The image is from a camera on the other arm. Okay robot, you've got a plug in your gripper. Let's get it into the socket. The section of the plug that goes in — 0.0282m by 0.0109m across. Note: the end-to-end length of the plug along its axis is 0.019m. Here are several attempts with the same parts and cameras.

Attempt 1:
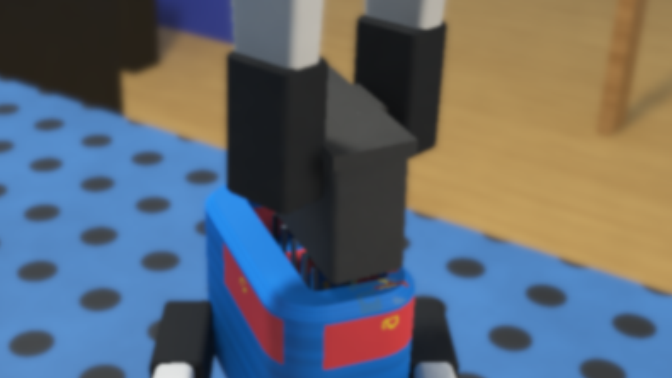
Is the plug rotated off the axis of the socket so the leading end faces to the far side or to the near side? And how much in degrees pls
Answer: far side, 3°
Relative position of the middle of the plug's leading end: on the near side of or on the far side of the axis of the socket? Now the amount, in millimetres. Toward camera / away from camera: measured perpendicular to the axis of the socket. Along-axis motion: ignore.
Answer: near side, 1.5 mm
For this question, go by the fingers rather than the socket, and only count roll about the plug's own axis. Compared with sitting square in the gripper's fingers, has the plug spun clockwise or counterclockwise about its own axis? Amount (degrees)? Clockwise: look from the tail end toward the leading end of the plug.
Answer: clockwise, 25°
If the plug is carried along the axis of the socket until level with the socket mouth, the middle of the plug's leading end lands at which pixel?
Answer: [325, 240]

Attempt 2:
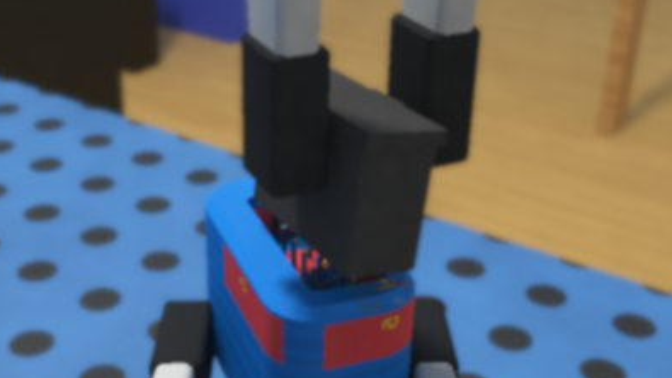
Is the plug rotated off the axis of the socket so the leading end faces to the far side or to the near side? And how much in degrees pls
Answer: near side, 7°
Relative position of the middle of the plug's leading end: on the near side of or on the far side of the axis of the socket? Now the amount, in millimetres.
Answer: near side, 5.8 mm
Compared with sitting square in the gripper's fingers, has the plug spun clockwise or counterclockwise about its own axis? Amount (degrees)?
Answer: counterclockwise, 3°
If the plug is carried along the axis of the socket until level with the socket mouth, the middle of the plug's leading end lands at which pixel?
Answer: [327, 255]

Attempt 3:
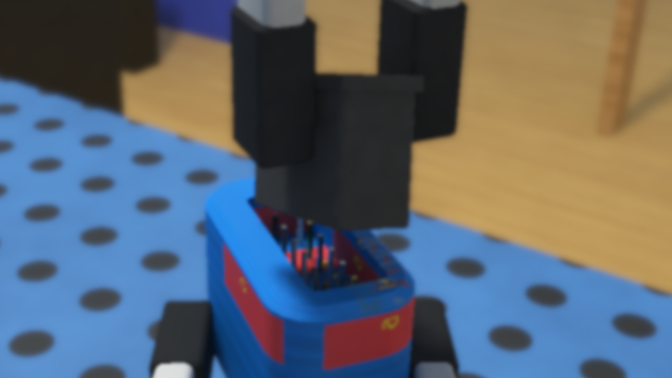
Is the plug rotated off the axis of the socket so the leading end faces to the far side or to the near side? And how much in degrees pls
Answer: near side, 21°
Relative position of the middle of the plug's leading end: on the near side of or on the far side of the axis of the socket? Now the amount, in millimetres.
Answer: near side, 5.0 mm
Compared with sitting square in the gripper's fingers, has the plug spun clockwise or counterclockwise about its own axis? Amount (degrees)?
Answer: counterclockwise, 2°
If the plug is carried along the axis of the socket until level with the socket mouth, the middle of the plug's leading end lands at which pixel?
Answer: [324, 252]

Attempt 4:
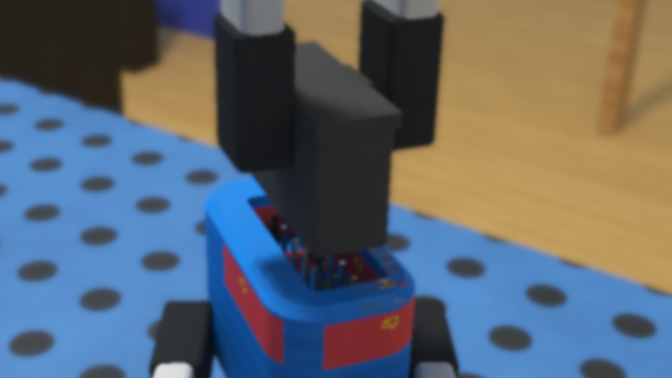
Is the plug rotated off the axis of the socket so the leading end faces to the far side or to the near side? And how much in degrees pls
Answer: 0°
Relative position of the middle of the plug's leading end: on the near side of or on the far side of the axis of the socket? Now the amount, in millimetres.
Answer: 0.0 mm
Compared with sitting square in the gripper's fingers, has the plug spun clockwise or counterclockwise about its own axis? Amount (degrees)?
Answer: 0°
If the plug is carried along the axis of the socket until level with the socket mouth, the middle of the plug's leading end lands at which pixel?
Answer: [312, 235]

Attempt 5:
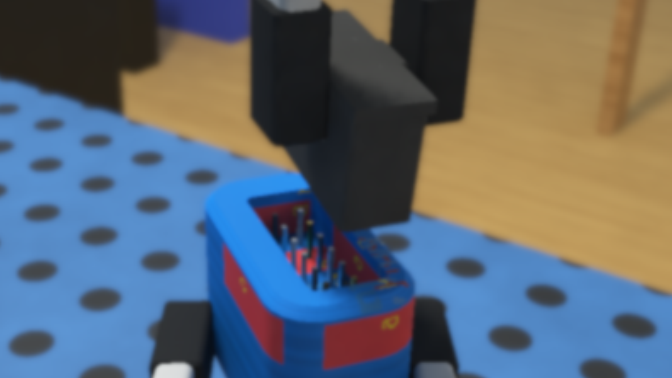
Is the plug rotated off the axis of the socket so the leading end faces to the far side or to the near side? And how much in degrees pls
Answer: far side, 6°
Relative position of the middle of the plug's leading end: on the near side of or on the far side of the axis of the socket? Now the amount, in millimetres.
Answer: far side, 5.0 mm
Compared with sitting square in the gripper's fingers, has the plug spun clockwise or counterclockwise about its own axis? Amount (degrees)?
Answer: 0°
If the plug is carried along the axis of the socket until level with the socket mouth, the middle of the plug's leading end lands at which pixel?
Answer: [336, 219]

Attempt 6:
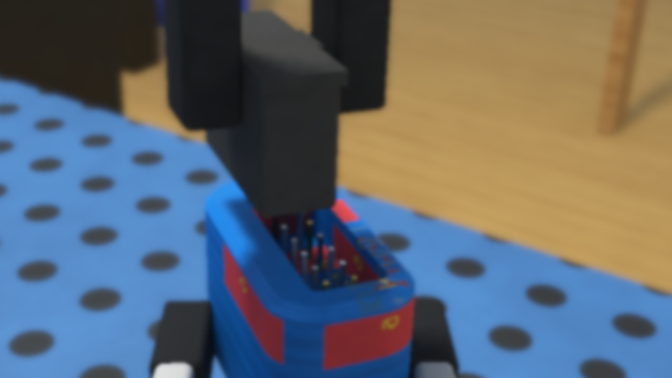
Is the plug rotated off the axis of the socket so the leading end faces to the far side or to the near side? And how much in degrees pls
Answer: near side, 1°
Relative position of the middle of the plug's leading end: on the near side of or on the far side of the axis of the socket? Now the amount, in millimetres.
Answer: far side, 2.1 mm
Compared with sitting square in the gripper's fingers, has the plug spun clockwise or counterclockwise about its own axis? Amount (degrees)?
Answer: 0°
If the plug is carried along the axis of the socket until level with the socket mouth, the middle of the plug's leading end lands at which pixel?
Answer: [266, 227]
